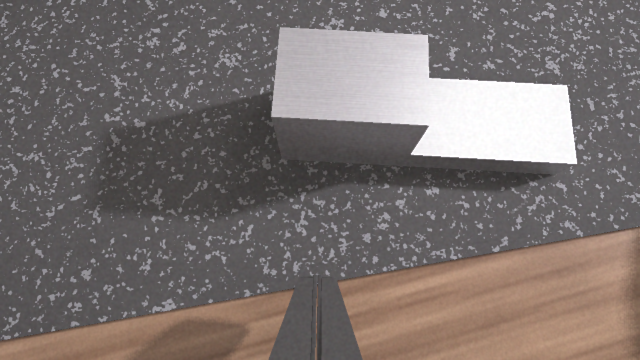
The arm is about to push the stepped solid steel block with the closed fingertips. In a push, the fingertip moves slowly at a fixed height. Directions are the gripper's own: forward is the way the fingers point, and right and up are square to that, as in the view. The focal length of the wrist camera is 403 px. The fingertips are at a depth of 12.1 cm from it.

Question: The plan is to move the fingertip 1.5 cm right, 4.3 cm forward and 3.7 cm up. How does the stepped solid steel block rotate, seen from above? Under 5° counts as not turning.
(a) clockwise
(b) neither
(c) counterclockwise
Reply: a
